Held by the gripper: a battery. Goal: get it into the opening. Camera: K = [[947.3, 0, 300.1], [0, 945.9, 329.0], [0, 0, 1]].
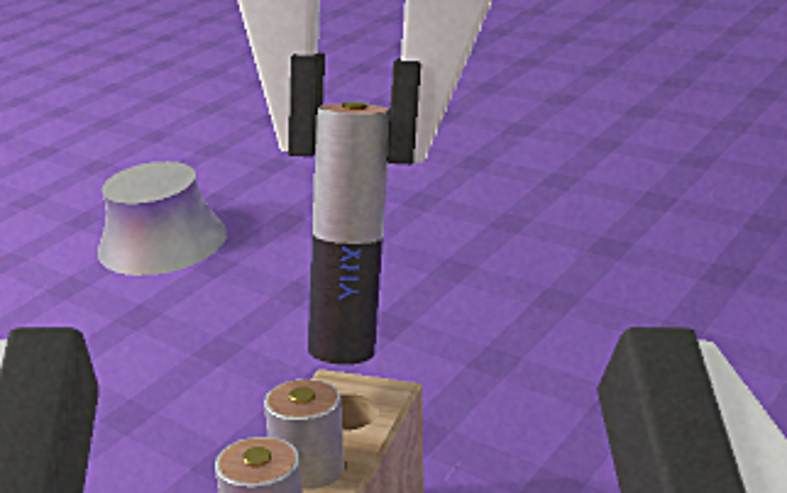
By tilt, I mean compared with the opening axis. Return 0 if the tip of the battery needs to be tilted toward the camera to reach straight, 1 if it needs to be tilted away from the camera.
1

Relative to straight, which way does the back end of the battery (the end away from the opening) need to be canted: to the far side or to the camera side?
Camera side

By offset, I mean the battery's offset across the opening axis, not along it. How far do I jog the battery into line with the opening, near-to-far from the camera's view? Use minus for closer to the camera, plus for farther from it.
-6.9 mm

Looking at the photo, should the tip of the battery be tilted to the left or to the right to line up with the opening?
To the right.

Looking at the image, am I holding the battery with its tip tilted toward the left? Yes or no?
Yes

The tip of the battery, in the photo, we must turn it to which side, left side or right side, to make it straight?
right
